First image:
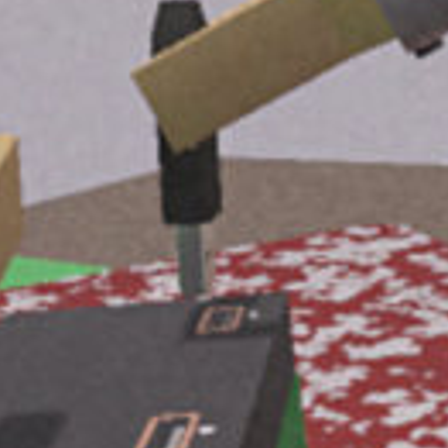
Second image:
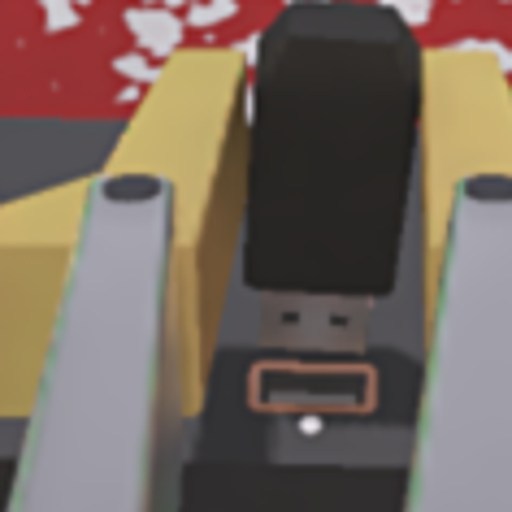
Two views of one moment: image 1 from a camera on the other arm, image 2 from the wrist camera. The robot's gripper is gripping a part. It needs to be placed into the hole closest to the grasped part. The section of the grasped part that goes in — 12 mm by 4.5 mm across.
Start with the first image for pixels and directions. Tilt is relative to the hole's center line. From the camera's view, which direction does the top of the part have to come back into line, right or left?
Left
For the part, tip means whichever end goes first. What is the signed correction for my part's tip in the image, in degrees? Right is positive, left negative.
3°
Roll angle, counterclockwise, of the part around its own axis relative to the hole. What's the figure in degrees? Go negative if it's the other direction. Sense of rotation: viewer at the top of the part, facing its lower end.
0
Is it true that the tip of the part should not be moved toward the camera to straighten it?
Yes
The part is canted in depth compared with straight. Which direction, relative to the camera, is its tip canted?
Toward the camera
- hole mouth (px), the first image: (221, 319)
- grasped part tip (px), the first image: (198, 290)
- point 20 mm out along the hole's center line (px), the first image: (208, 201)
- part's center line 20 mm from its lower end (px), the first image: (190, 170)
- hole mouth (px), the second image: (312, 387)
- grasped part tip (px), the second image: (312, 334)
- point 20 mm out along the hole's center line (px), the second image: (312, 269)
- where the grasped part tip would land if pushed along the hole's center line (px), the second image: (312, 364)
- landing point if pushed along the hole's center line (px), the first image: (201, 320)
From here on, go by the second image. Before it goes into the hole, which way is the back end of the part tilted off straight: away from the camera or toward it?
The back end is tilted 2° toward the camera.
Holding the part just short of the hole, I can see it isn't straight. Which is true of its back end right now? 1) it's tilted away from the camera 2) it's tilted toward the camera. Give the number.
2
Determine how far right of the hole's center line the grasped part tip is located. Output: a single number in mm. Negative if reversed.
-0.1
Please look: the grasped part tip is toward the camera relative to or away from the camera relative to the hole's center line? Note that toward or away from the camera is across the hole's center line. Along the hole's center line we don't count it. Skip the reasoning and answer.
away
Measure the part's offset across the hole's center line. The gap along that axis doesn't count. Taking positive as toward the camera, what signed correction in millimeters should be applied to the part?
+3.3 mm
